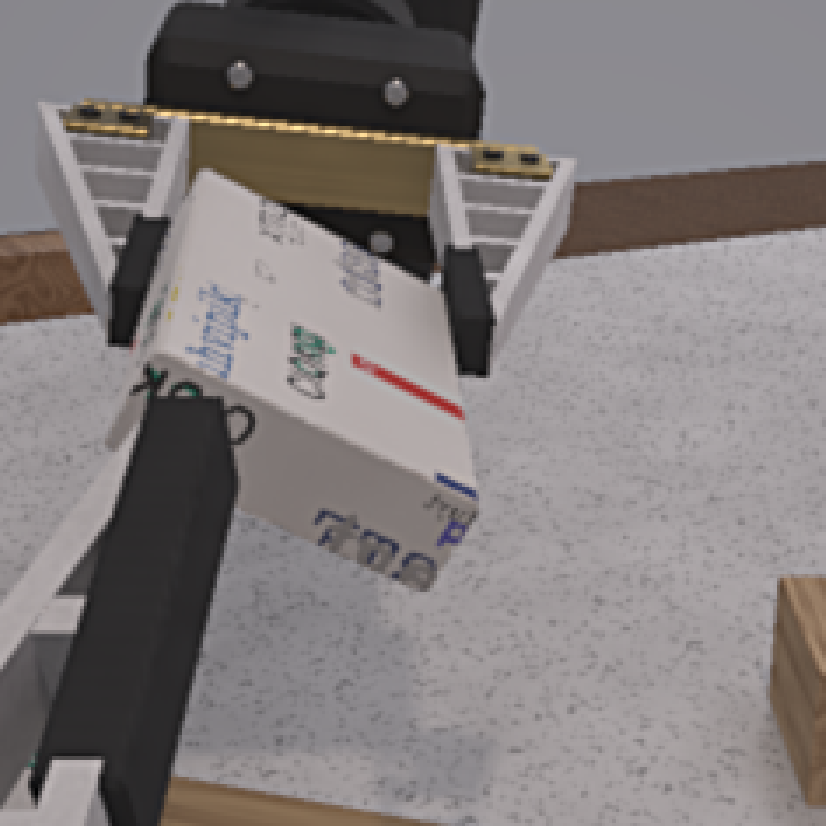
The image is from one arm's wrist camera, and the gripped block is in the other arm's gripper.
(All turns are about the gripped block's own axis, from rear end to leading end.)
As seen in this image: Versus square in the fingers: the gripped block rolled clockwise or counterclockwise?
Clockwise
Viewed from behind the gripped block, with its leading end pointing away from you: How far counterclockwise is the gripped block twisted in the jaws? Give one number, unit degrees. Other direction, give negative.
+23
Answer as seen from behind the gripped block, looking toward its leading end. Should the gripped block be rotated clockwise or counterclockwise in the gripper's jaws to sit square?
Clockwise
